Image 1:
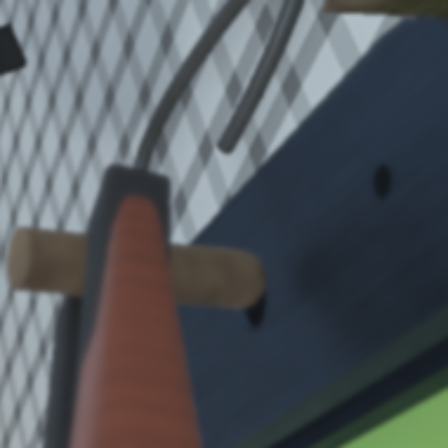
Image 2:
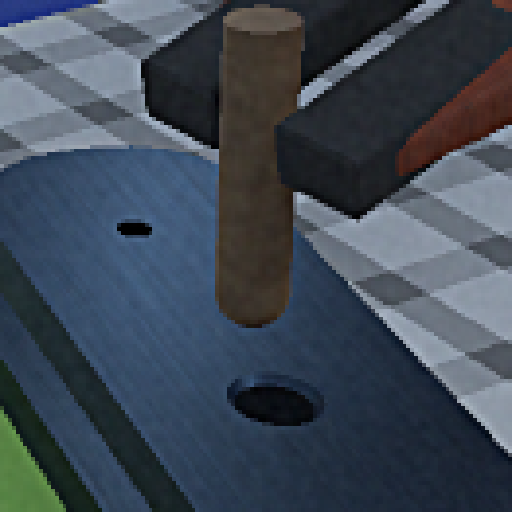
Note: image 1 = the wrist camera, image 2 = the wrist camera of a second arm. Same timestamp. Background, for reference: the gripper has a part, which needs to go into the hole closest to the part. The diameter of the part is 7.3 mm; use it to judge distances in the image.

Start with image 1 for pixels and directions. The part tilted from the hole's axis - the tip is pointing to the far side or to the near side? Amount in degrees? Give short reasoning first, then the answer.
If it were straight, the part would be seen about 63° from end-on
It's seen about 59° from end-on
Its back end leans 63 - 59 = 4° to the near side, so its tip points to the far side
Answer: far side, 4°

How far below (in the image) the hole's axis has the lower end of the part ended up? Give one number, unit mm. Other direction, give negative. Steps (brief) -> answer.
Tip at (261, 281), hole at (250, 298)
Gap along the axis ≈ 2.9 mm
Pushed straight in, it lands at (282, 281)
Its miss has a component of 16.6 px toward the top of the picture
Scale that way ≈ 7.75 px/mm
Offset = 16.6 / 7.75 = 2.1 mm
Answer: -2.1

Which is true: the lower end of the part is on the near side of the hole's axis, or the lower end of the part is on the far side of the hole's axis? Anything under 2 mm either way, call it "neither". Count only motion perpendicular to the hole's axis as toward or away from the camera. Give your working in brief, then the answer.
Image 1: tip at (261, 281), hole at (250, 298)
Image 2: tip at (251, 323), hole at (275, 399)
Let g be the gap along the axis, d the offset away from image 1's camera, and s the offset downward in image 1
s ≈ -2.1 mm
In image 1 it looks -1.4 mm out along the axis: 0.89 g + 0.45 d = -1.4
In image 2 it looks 7.1 mm out along the axis: 0.84 g - 0.53 d + 0.07 s = 7.1
Solving: g = 3.0 mm, d = -9.0 mm
Answer: near side
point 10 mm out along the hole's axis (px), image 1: (180, 298)
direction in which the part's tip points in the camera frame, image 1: [0.87, 0.07, 0.49]
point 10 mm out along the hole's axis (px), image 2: (288, 310)
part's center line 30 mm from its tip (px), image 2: (262, 39)
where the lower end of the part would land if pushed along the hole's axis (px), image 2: (247, 348)
